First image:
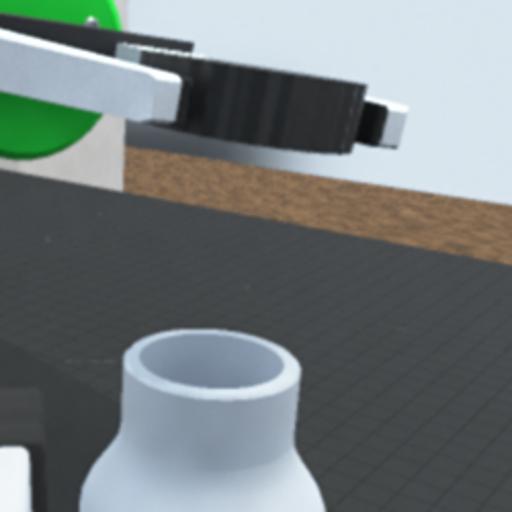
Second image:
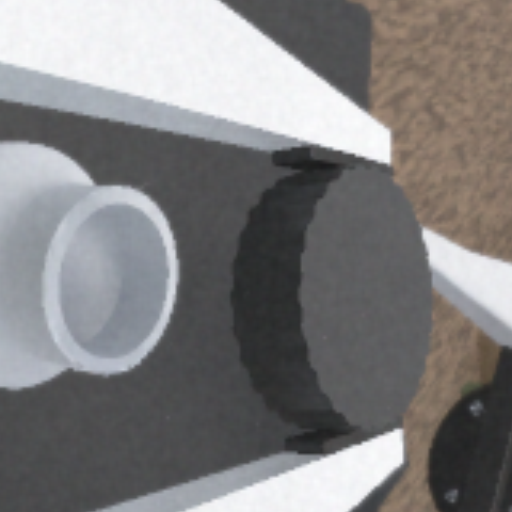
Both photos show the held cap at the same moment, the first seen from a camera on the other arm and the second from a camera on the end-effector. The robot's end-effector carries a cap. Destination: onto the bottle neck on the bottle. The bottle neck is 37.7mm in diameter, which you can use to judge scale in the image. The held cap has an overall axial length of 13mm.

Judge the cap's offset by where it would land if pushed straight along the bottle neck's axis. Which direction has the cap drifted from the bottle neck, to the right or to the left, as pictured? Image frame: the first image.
It has drifted to the right.
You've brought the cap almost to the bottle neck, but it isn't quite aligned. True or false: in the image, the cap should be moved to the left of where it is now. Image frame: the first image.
True
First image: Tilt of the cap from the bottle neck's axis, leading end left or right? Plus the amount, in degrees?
7° left
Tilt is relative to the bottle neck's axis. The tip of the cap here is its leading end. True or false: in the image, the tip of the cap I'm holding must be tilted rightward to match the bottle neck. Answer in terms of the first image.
True
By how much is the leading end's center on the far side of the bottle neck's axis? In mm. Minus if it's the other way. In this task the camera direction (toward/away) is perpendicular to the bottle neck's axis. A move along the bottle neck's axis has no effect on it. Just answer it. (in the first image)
-1.0
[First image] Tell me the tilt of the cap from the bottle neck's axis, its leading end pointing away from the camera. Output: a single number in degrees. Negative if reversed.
-5
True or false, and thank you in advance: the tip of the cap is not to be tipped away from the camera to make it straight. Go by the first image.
False
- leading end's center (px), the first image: (239, 133)
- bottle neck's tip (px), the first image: (211, 359)
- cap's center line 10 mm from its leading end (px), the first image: (250, 81)
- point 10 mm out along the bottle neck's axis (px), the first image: (214, 315)
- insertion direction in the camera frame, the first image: [-0.01, 0.93, 0.36]
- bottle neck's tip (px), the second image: (117, 281)
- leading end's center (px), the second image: (311, 300)
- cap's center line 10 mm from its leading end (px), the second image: (360, 298)
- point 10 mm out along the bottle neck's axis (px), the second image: (149, 286)
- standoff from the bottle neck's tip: 48.5 mm
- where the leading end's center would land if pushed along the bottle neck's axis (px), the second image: (125, 273)
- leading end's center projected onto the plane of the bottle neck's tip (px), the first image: (222, 362)
